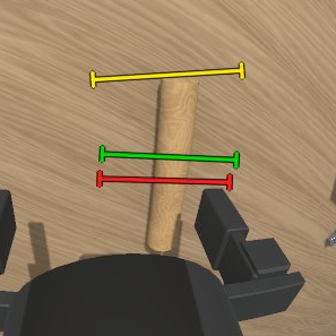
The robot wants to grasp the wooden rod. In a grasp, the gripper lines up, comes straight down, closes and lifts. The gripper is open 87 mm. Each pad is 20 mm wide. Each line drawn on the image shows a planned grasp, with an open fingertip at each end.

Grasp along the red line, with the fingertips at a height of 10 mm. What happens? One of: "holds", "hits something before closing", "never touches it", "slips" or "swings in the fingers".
holds
